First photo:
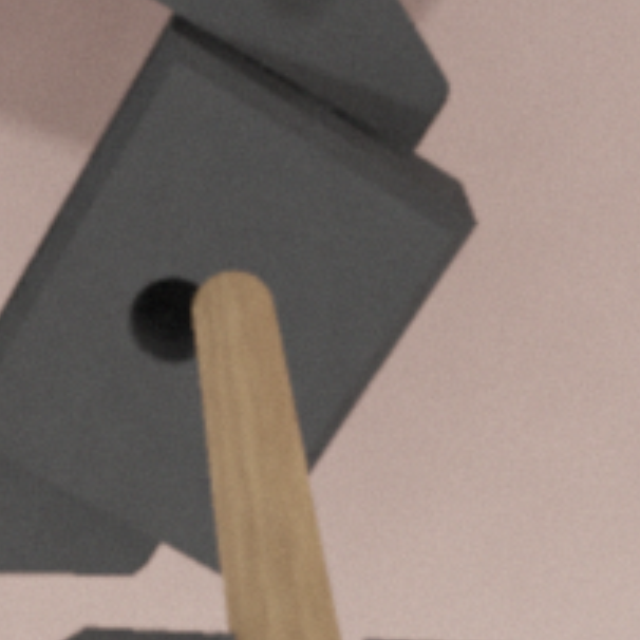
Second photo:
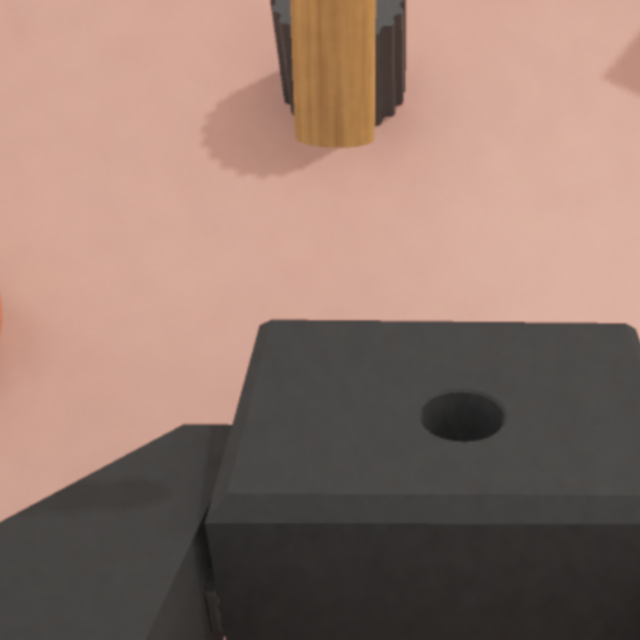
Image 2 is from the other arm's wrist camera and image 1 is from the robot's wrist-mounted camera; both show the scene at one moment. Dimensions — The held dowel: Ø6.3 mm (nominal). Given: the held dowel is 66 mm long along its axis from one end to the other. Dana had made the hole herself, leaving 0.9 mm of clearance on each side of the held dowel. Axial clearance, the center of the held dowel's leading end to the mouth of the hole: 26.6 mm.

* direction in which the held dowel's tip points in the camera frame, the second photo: [-0.05, 0.86, 0.50]
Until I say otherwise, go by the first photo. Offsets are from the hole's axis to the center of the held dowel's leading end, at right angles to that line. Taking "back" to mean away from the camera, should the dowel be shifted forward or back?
back
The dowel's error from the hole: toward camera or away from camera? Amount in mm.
Toward camera, 10 mm.
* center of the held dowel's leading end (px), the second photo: (335, 137)
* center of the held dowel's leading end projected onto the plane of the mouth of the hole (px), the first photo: (239, 224)
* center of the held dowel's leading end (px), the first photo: (233, 309)
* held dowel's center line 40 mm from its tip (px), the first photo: (270, 547)
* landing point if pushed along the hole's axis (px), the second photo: (348, 410)
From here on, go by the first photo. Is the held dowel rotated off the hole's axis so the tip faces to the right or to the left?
left
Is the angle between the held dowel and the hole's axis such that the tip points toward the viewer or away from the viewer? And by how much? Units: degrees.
toward, 4°
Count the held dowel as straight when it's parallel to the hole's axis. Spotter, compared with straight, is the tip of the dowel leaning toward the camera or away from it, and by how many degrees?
Toward the camera, 4°
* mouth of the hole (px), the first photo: (173, 321)
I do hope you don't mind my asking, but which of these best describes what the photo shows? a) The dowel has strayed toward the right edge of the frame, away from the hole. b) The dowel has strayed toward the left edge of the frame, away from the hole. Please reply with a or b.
a
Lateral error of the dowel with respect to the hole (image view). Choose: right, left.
Right
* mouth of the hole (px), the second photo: (462, 414)
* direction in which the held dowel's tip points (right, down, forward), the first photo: [-0.09, -0.51, 0.86]
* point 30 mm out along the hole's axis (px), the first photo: (155, 433)
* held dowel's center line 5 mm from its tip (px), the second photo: (334, 71)
